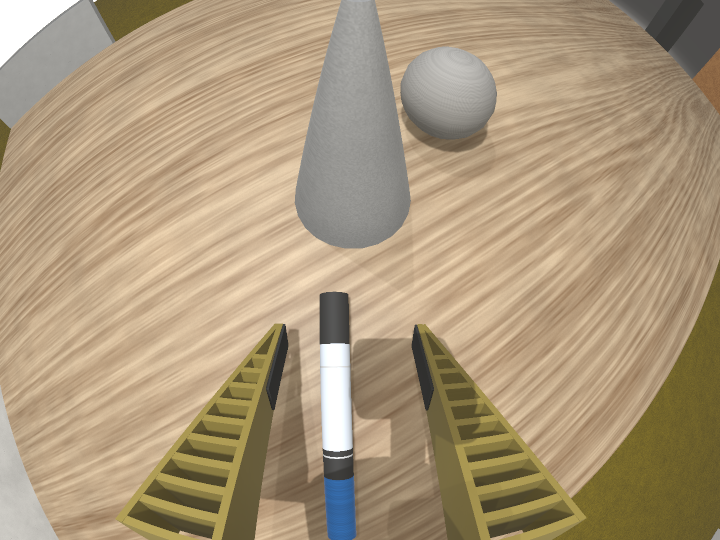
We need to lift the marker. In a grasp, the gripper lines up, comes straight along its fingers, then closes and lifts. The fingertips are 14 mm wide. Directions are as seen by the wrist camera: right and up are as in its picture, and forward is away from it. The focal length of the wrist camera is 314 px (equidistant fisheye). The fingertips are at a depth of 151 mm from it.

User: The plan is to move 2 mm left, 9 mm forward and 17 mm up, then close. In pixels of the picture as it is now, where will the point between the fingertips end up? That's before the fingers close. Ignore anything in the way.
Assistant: (346, 299)

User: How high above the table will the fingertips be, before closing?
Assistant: 19 mm

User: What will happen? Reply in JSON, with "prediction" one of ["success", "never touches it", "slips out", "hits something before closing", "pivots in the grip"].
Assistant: {"prediction": "slips out"}

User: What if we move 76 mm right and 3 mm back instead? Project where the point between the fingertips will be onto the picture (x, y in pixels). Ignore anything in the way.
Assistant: (498, 332)
